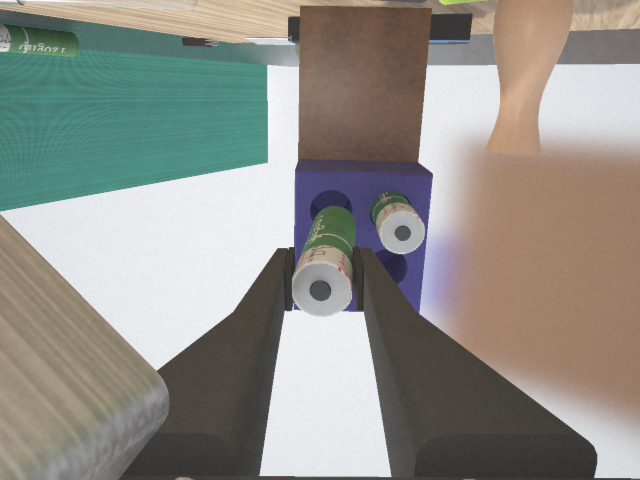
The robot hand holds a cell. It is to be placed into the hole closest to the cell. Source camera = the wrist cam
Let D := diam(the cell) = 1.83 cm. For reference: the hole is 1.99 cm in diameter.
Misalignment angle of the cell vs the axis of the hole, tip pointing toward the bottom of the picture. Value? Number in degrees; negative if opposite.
0
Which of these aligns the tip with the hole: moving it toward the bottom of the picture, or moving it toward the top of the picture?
up
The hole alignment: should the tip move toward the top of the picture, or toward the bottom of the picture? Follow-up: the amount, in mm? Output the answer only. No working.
up, 2 mm
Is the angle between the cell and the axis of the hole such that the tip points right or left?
right
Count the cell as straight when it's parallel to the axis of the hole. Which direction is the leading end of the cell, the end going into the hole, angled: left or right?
right
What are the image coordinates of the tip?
[334, 226]
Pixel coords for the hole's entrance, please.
[331, 210]
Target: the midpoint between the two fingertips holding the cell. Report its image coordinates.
[323, 265]
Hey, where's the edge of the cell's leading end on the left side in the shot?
[313, 225]
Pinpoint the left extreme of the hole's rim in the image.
[310, 210]
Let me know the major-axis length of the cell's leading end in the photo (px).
43 px
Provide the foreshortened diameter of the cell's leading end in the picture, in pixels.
40 px
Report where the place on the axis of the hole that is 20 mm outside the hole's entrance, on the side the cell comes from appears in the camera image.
[332, 222]
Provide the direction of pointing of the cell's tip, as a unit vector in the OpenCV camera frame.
[0.11, -0.30, 0.95]
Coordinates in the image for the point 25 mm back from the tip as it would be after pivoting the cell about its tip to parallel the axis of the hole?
[336, 245]
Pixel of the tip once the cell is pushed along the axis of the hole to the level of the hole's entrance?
[333, 214]
